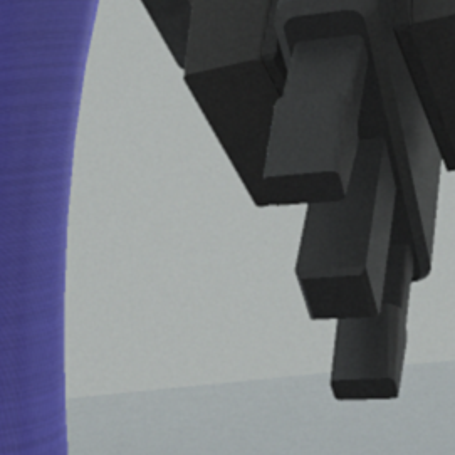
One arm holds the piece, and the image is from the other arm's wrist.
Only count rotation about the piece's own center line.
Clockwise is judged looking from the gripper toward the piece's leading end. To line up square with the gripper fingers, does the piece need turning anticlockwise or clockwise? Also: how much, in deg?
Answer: Clockwise, 6.8°
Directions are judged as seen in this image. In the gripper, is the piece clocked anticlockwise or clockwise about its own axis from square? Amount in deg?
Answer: Clockwise, 6.8°
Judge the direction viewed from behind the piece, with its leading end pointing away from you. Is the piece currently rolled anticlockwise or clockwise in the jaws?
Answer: Anticlockwise
